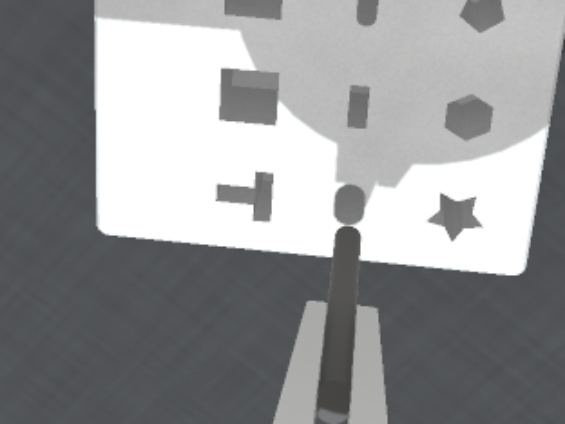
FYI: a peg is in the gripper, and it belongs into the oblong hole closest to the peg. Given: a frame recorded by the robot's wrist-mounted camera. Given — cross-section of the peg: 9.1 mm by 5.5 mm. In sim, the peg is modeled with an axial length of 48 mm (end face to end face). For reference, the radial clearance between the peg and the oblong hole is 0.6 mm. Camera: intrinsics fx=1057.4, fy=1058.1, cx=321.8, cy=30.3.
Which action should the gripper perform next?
It's lined up and straight, so push it straight in.
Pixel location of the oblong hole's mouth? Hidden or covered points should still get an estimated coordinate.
(349, 205)
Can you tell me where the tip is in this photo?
(347, 244)
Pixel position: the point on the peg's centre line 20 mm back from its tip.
(342, 301)
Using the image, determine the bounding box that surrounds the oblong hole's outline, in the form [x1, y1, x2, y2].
[333, 185, 365, 225]
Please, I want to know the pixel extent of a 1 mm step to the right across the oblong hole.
4.5
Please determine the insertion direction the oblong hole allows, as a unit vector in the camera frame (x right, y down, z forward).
[0.07, -0.36, 0.93]
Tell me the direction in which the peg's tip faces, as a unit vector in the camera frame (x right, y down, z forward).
[0.07, -0.36, 0.93]
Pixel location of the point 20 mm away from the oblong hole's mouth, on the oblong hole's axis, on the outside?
(344, 255)
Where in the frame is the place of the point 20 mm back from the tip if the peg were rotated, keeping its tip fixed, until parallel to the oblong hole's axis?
(342, 301)
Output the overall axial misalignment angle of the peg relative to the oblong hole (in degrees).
0.2
